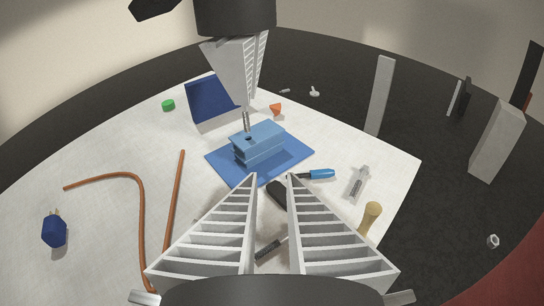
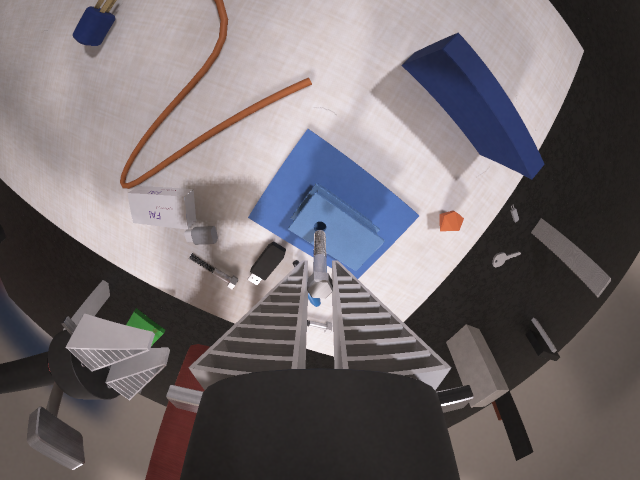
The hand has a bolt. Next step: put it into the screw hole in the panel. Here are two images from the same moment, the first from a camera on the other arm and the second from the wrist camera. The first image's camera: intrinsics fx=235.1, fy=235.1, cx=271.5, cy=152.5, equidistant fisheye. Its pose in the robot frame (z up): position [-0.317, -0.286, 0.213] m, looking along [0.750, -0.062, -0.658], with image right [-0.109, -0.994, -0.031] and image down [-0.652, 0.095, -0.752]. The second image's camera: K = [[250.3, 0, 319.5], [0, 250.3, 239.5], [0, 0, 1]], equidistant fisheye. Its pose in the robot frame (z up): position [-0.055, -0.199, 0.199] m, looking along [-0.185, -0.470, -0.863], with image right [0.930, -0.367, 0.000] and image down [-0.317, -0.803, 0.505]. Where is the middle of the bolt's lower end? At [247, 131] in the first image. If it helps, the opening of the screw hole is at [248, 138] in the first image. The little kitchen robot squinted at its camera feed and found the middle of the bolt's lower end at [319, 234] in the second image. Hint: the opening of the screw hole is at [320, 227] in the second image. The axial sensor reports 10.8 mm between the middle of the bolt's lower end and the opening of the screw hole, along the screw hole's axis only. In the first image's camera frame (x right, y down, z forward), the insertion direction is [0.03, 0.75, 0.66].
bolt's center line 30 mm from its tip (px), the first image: [245, 109]
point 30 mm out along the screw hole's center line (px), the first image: [245, 117]
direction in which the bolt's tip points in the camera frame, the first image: [0.03, 0.75, 0.66]
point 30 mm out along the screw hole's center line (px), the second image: [320, 249]
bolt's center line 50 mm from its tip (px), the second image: [319, 281]
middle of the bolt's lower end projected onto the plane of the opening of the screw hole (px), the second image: [319, 227]
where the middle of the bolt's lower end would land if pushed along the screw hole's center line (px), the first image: [248, 138]
